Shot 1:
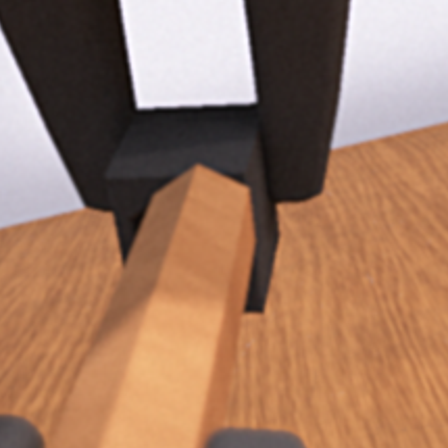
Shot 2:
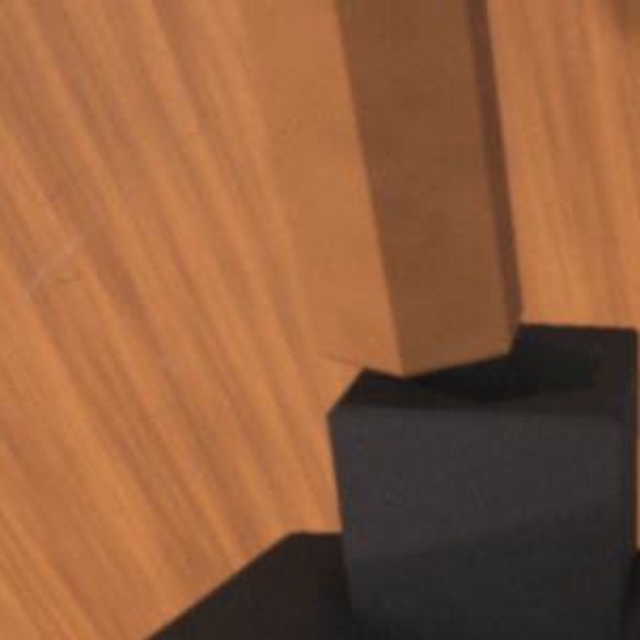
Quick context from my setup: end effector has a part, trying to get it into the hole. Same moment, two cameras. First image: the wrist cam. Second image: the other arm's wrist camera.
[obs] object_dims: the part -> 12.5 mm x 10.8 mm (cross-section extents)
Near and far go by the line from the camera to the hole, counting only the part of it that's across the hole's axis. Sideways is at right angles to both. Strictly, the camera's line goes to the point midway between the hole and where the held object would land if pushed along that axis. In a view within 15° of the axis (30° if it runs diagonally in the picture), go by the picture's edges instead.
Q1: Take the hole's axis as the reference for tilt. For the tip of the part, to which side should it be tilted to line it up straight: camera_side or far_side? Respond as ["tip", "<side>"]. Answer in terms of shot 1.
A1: ["tip", "camera_side"]
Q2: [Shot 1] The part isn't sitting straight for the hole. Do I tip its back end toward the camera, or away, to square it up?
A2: Away
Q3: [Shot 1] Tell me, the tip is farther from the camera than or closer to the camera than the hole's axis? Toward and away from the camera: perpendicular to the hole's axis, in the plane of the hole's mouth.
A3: closer
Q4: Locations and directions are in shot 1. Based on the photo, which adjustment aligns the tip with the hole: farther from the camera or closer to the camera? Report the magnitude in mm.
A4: 6 mm farther
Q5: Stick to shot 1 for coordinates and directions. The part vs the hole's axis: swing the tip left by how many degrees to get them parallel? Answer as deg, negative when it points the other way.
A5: -1
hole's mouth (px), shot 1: (186, 247)
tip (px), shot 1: (205, 217)
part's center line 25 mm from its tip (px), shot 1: (182, 299)
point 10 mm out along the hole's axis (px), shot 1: (173, 285)
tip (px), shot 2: (424, 336)
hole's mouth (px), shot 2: (499, 362)
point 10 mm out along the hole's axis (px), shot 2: (490, 199)
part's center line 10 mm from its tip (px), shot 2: (395, 160)
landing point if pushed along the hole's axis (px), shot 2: (429, 386)
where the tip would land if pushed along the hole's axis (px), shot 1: (209, 206)
